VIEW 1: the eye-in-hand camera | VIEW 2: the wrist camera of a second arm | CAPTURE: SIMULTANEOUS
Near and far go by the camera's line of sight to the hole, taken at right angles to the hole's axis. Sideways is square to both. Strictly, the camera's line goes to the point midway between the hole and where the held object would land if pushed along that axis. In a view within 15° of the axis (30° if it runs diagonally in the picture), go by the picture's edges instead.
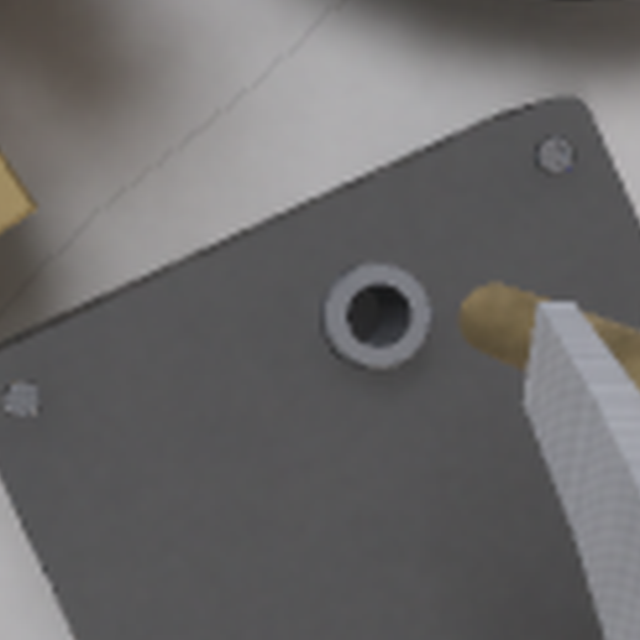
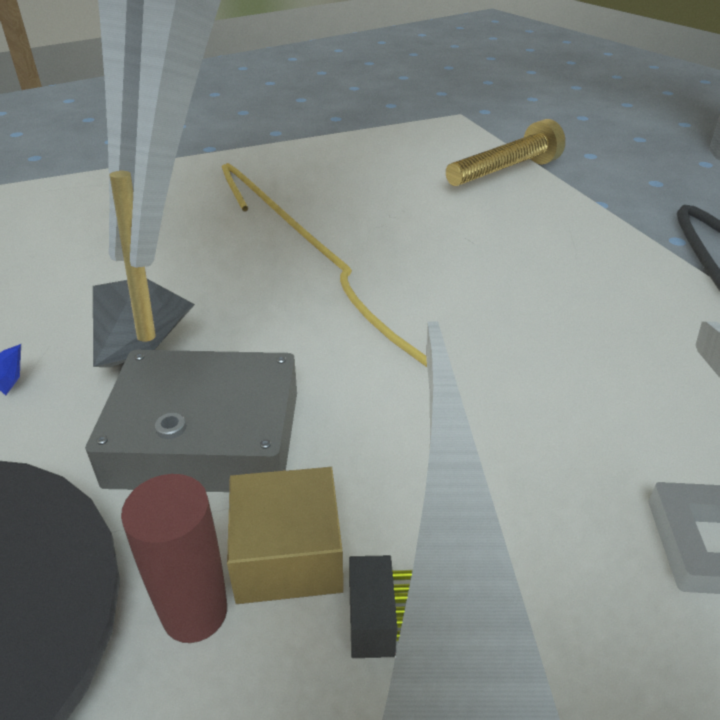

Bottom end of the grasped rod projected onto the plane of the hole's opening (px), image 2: [167, 422]
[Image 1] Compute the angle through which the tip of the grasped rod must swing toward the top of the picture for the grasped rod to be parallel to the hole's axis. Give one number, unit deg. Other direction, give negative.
-5
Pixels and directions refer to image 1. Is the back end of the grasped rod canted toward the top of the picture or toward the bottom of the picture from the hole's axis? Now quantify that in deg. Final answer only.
Down, 5°
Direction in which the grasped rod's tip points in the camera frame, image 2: [-0.04, 0.83, 0.56]
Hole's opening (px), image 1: [379, 315]
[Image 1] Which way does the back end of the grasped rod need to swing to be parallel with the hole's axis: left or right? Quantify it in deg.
0°
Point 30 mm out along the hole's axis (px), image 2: [154, 361]
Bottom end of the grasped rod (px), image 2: [146, 336]
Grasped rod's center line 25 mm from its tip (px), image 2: [135, 270]
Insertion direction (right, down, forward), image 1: [0.00, -0.05, 1.00]
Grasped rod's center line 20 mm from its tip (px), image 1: [564, 347]
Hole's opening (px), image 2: [169, 422]
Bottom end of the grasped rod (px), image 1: [493, 318]
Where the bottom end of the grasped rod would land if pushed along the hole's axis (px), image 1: [386, 312]
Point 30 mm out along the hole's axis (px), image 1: [452, 320]
